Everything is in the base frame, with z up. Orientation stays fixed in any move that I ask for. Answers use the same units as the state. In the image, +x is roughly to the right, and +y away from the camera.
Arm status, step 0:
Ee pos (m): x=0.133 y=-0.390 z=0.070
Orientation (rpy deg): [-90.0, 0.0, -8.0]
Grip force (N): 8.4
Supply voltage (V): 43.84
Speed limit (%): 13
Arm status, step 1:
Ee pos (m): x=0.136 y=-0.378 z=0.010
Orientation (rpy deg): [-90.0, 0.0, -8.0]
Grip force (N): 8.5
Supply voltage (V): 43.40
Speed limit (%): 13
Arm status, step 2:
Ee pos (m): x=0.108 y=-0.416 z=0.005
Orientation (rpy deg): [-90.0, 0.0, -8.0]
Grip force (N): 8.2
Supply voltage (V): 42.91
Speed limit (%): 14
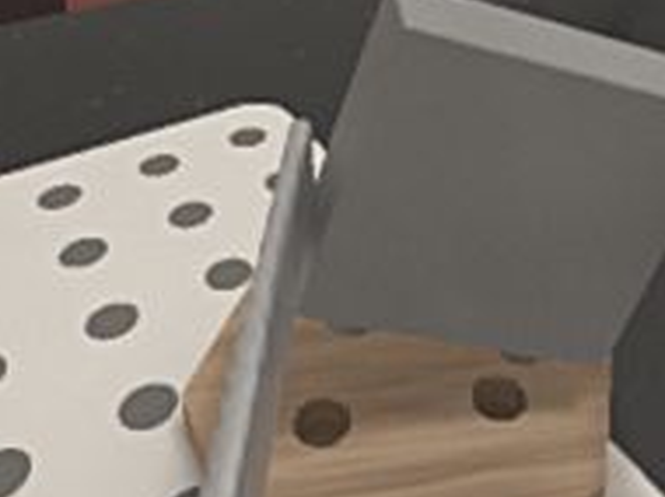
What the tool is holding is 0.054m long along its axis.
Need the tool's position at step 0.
x=0.133 y=-0.390 z=0.070
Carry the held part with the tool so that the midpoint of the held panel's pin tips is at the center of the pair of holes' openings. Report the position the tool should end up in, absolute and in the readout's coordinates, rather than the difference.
x=0.105 y=-0.417 z=-0.009
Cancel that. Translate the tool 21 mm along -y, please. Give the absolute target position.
x=0.108 y=-0.437 z=0.005
